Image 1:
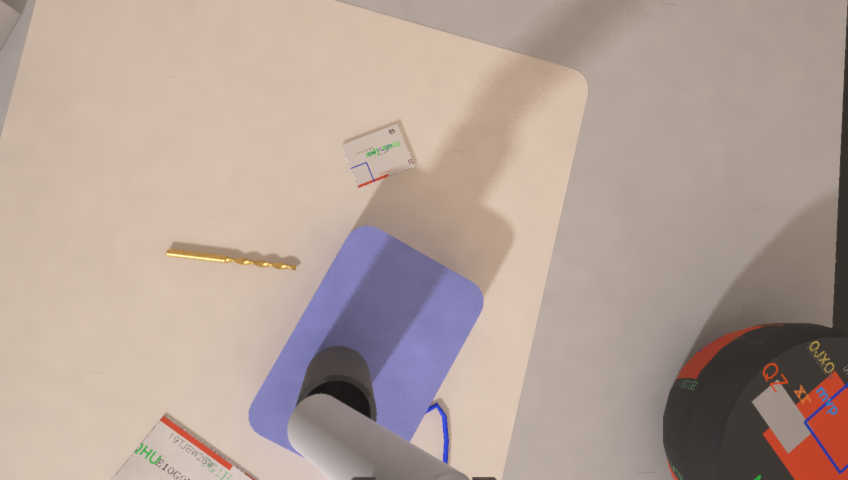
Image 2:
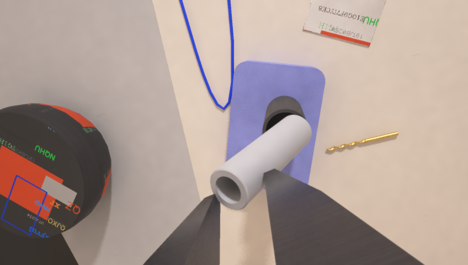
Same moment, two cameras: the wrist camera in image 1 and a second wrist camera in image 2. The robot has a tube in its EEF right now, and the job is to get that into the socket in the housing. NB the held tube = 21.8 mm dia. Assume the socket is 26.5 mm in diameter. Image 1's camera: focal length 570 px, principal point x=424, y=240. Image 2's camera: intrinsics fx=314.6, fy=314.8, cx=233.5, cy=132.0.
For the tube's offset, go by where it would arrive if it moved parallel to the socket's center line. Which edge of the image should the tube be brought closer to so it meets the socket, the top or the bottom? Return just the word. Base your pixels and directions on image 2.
bottom

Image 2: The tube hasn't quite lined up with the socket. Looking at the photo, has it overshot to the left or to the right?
It has overshot to the right.

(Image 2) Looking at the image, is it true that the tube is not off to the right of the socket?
No

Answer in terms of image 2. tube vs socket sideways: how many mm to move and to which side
6.1 mm, left

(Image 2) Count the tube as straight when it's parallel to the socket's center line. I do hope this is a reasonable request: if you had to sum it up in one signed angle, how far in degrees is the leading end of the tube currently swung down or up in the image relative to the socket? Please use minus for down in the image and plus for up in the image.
+9°

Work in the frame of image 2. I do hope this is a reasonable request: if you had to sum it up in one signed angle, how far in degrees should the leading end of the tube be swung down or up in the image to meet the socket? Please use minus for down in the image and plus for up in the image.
-9°

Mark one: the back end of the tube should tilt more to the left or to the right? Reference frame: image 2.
right

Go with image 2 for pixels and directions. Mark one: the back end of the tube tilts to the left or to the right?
left

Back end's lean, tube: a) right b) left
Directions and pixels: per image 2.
b
